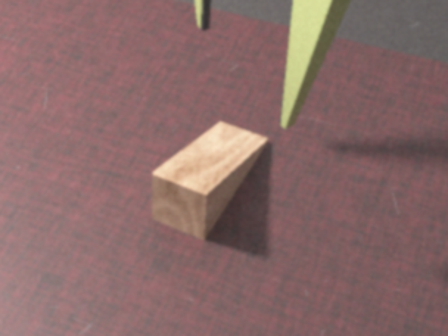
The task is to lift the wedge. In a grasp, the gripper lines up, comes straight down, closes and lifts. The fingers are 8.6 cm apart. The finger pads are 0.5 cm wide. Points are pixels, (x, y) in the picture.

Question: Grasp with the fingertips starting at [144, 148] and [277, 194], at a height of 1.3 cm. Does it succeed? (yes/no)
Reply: yes
